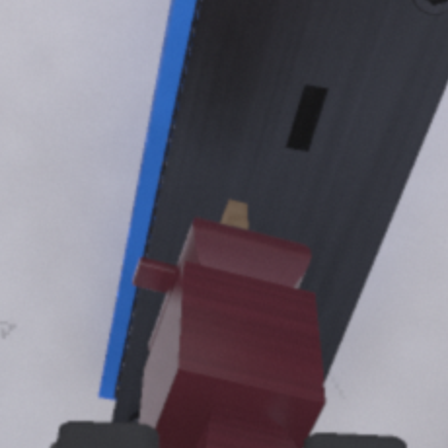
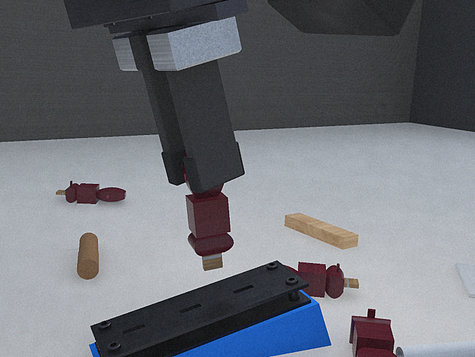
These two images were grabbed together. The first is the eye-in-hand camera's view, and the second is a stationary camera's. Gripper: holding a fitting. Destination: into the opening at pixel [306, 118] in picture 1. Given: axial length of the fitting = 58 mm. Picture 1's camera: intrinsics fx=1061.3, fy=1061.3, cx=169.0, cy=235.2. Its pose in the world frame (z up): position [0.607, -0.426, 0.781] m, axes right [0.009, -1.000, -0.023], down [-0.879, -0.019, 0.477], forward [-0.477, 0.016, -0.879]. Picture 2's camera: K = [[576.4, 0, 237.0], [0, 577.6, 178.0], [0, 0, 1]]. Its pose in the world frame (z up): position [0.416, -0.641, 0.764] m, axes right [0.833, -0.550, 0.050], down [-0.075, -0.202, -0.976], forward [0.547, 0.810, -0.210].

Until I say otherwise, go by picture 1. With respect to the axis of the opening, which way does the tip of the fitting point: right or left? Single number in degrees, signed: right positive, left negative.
-1
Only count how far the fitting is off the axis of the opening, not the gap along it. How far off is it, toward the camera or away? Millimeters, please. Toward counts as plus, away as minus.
-8.0 mm
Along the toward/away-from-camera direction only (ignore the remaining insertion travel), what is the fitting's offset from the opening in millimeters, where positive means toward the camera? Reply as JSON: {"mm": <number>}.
{"mm": -8.0}
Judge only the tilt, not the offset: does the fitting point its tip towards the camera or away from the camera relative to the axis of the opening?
Away
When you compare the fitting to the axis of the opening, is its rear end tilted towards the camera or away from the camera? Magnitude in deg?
Towards, 5°
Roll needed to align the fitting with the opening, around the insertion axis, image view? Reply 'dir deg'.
ccw 6
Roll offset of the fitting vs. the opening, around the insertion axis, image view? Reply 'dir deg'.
cw 6
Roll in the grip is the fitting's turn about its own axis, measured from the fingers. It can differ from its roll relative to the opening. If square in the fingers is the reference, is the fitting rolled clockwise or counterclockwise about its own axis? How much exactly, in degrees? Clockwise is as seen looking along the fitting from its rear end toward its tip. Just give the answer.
Clockwise, 16°
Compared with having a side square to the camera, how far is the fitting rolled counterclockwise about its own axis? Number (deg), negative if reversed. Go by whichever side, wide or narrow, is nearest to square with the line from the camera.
-17
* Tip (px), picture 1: (227, 229)
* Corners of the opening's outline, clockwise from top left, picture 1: (304, 84), (329, 88), (308, 151), (285, 147)
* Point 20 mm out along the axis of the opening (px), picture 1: (313, 226)
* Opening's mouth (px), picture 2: (243, 289)
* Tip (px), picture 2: (213, 268)
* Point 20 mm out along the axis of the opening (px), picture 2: (236, 249)
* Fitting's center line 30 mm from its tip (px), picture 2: (207, 205)
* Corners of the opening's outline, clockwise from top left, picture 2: (232, 291), (251, 284), (254, 287), (235, 294)
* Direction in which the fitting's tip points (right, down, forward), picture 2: [0.07, 0.96, 0.26]
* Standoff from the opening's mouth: 11.1 mm
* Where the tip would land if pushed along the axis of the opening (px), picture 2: (217, 290)
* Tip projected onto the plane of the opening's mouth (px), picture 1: (229, 172)
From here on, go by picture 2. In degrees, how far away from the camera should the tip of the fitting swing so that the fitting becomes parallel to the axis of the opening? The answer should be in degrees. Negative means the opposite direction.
2
